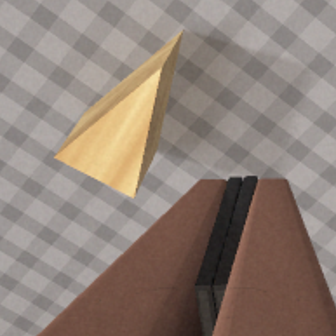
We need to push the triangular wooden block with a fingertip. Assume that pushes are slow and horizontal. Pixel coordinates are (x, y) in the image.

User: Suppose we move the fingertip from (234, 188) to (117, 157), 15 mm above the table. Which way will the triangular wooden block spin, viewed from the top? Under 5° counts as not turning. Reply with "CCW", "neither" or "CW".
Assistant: CW
